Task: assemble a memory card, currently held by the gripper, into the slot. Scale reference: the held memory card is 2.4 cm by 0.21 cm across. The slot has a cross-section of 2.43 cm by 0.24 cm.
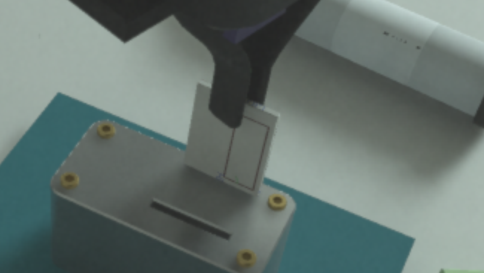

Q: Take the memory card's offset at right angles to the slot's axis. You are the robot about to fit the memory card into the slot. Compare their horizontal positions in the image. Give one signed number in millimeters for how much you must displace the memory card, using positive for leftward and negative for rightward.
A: +6.8 mm
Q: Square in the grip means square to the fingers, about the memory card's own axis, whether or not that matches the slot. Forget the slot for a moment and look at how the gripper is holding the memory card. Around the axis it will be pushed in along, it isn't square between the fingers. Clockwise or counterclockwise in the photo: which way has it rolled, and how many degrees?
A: counterclockwise, 17 degrees
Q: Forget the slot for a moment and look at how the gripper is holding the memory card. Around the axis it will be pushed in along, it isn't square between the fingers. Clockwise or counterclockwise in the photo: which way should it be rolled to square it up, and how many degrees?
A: clockwise, 17 degrees
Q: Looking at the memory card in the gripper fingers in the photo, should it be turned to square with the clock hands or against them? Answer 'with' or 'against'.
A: with
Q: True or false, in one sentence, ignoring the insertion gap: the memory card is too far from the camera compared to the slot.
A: True, it is too far from the camera.
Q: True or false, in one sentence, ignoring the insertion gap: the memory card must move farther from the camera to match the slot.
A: False, it must not move farther from the camera.
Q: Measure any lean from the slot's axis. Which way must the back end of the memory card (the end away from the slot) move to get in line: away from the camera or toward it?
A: Toward it
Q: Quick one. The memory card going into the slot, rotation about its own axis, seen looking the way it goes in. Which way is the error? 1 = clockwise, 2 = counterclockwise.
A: 1
